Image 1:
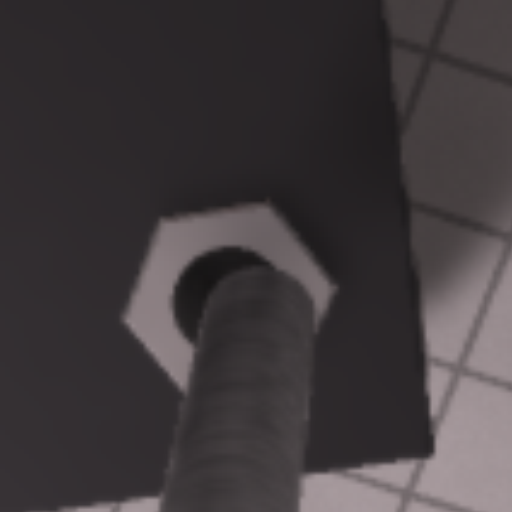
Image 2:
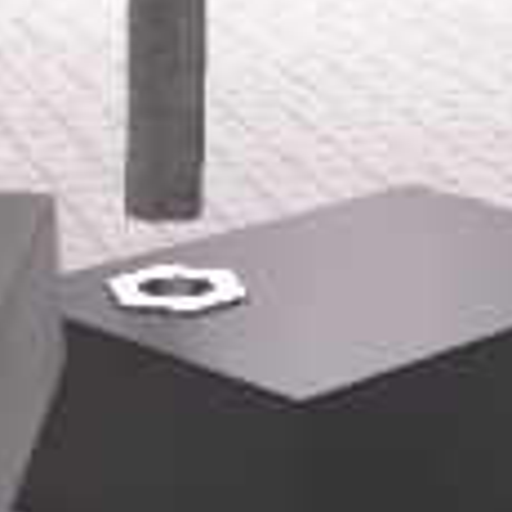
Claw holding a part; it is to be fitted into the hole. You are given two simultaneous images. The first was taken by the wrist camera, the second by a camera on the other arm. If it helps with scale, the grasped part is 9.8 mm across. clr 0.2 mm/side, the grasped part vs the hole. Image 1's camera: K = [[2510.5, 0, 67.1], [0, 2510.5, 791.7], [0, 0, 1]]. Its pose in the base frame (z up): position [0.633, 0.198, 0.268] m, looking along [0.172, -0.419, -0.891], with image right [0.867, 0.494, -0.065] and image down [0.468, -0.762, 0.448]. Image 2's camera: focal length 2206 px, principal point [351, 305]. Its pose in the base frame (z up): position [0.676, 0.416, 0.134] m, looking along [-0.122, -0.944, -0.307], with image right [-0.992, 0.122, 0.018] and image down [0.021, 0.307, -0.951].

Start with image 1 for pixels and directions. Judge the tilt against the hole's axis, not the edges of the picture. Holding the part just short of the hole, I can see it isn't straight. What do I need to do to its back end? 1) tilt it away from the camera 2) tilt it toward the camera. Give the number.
2
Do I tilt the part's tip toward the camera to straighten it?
No.
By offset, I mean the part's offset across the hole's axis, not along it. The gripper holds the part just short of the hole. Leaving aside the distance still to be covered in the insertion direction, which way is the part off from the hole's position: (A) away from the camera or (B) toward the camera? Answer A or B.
B
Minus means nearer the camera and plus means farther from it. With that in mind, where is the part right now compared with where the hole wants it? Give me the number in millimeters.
-1 mm
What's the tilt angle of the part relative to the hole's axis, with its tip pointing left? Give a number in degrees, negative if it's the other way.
-3
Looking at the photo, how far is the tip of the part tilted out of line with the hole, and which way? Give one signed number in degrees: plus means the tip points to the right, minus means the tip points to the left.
3°
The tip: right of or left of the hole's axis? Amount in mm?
right, 3 mm
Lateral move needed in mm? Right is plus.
-3 mm
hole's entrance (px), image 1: [229, 303]
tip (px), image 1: [259, 322]
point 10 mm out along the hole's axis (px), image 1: [228, 335]
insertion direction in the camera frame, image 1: [0.06, -0.45, 0.89]
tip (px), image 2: [163, 214]
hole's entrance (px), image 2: [176, 286]
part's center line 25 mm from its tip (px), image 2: [167, 14]
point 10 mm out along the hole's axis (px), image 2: [175, 211]
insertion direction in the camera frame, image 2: [-0.02, 0.95, 0.31]
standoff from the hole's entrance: 10 mm
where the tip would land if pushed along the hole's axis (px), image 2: [164, 292]
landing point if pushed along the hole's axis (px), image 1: [259, 289]
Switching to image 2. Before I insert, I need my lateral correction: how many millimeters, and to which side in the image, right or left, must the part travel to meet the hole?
2 mm, right
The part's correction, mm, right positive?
2 mm
